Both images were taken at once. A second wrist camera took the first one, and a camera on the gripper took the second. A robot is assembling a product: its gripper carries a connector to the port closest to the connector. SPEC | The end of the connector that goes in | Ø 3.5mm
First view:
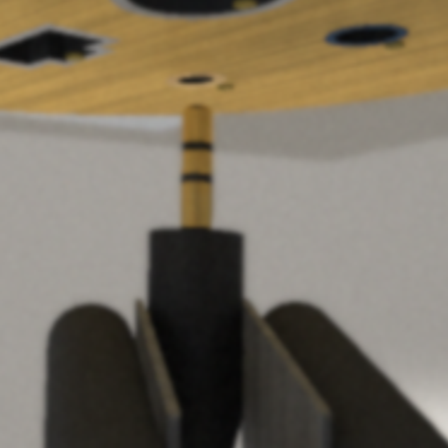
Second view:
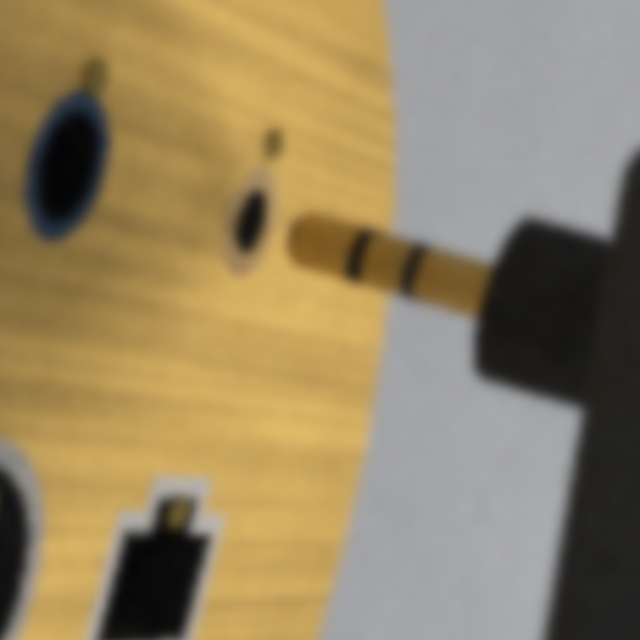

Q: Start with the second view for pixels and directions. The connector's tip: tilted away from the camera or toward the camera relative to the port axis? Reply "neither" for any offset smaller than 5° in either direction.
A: neither
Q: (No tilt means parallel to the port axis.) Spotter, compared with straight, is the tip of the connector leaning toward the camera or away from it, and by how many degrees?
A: Toward the camera, 2°
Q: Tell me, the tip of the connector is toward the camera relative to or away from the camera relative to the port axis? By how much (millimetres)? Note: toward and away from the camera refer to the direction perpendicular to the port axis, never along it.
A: Toward, 0.4 mm
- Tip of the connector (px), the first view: (198, 107)
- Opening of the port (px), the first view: (195, 79)
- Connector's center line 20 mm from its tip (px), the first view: (195, 289)
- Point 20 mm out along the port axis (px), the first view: (204, 259)
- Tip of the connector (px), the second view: (295, 236)
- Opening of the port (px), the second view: (250, 221)
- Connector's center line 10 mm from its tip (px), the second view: (446, 280)
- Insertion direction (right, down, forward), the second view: [-0.96, -0.21, 0.16]
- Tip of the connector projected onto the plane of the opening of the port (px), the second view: (247, 224)
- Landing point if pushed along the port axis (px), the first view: (196, 78)
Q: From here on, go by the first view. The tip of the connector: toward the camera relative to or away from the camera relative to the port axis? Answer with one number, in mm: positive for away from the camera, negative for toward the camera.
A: -0.5
